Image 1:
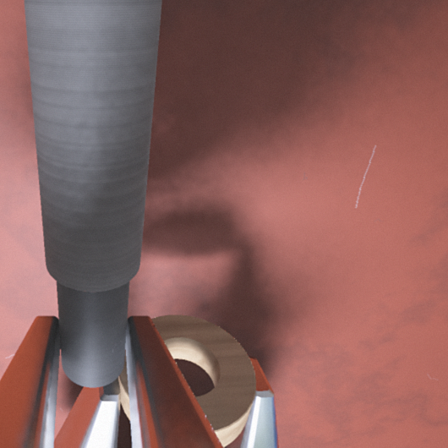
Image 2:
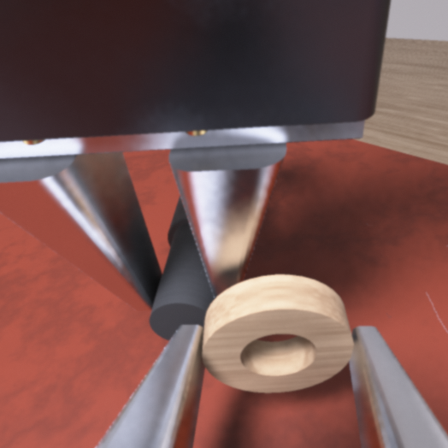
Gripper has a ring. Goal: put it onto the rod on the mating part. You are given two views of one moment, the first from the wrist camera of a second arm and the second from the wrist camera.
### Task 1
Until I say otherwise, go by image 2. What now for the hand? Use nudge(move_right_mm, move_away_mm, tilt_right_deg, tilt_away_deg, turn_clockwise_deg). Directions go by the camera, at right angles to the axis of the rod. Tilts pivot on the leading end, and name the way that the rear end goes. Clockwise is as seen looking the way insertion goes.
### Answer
nudge(-29.4, 6.5, -3, -2, 0)
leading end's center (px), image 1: (184, 365)
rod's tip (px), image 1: (92, 359)
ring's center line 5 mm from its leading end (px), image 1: (183, 374)
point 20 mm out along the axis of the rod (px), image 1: (92, 396)
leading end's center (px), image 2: (275, 321)
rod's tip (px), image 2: (182, 324)
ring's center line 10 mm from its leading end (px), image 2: (278, 350)
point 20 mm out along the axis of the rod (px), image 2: (169, 383)
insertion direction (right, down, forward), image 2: [-0.02, -0.61, 0.79]
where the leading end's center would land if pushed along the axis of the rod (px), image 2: (275, 317)
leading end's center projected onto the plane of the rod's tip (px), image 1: (185, 362)

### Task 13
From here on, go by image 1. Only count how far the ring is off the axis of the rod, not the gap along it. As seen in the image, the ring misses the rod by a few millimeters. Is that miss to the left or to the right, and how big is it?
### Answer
To the right, 29.8 mm

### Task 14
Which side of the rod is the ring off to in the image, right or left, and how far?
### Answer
Right, 29.8 mm

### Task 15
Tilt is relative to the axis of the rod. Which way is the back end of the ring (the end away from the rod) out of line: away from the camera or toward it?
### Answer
Away from the camera

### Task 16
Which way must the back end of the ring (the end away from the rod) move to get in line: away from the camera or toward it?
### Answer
Toward it
